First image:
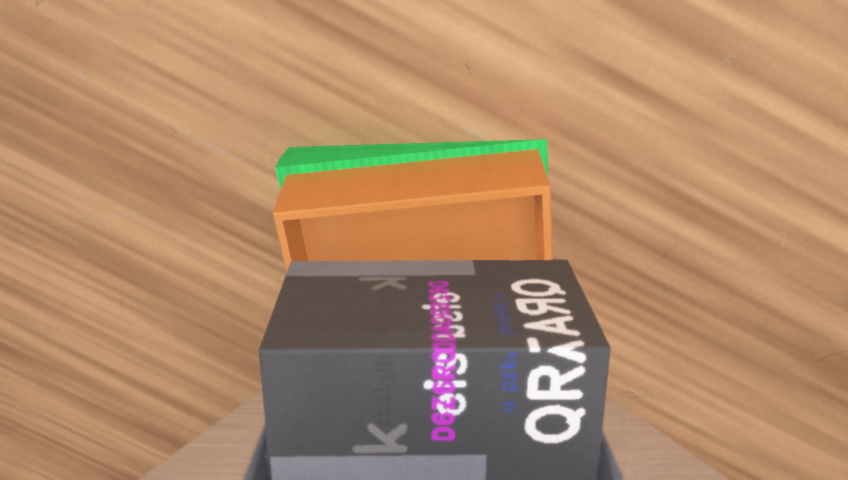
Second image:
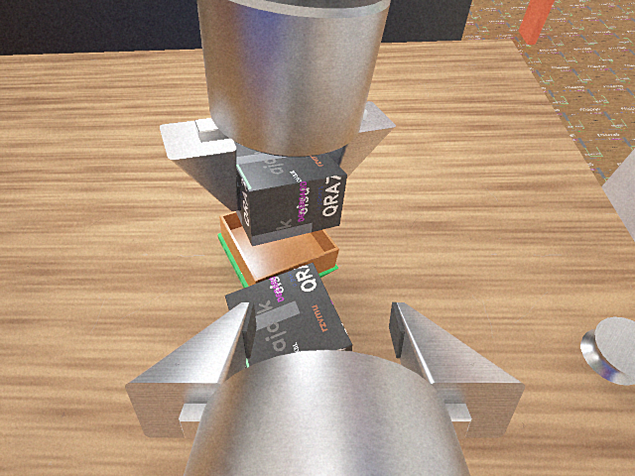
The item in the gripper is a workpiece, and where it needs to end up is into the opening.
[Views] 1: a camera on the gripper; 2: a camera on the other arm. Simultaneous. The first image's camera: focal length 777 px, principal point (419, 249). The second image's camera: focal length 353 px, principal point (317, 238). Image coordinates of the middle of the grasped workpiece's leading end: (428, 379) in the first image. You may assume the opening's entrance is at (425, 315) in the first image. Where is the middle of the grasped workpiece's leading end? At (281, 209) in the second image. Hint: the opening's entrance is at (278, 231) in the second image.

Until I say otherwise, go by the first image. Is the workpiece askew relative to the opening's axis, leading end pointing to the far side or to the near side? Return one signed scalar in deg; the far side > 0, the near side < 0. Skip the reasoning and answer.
+7.9
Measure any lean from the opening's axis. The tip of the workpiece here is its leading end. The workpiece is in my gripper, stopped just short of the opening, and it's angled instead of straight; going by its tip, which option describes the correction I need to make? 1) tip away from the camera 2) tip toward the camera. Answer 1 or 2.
2
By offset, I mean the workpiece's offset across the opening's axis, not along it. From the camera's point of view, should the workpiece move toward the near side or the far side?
Toward the near side.
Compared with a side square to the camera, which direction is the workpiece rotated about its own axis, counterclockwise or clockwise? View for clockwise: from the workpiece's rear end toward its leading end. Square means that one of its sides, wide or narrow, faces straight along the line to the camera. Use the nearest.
clockwise
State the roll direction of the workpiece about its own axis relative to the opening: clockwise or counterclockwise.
clockwise
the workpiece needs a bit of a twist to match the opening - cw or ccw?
ccw
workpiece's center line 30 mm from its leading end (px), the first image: (433, 472)
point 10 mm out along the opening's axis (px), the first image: (425, 341)
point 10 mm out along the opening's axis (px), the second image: (279, 221)
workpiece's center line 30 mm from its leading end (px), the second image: (281, 166)
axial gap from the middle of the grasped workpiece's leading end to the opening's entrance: 21.6 mm
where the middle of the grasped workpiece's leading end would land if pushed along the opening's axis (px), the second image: (279, 232)
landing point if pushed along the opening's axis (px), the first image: (427, 319)
